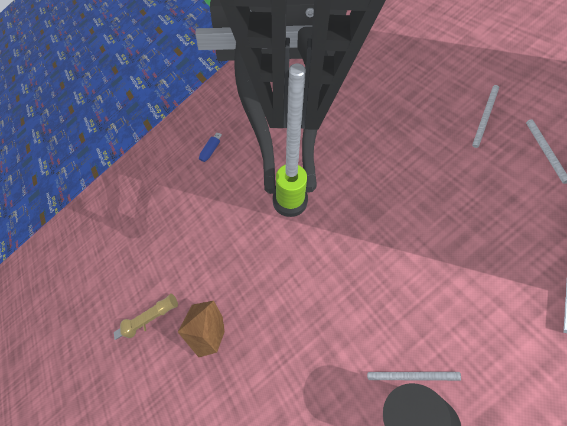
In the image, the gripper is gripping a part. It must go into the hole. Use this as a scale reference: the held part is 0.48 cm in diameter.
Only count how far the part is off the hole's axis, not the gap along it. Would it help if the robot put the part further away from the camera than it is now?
Yes
